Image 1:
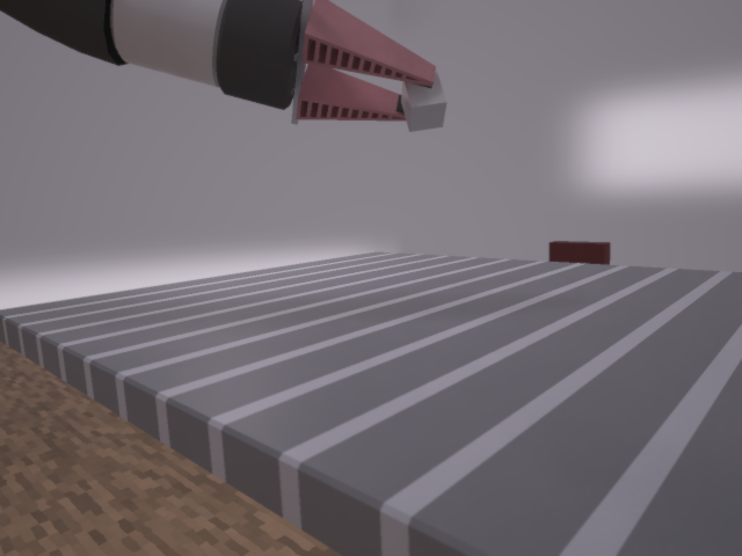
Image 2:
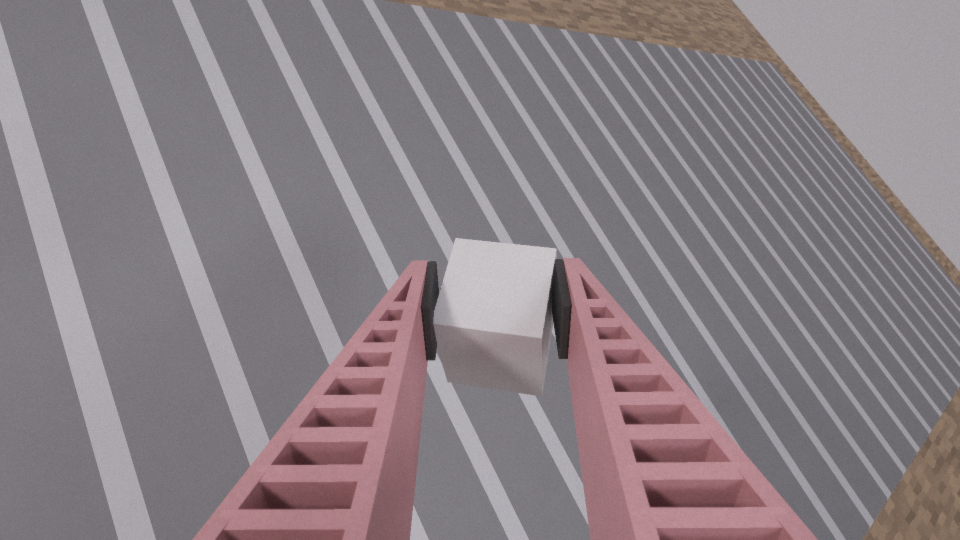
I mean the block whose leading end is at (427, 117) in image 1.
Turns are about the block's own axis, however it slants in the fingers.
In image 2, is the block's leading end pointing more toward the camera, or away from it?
away

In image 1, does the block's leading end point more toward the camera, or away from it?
toward

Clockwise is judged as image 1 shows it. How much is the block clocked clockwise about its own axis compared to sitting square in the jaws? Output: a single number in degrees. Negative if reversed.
-11

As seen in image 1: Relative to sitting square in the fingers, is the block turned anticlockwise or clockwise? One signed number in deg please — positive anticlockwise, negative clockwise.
11

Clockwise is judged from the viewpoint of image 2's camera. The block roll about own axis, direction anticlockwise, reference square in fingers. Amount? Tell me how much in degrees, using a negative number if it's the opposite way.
-11
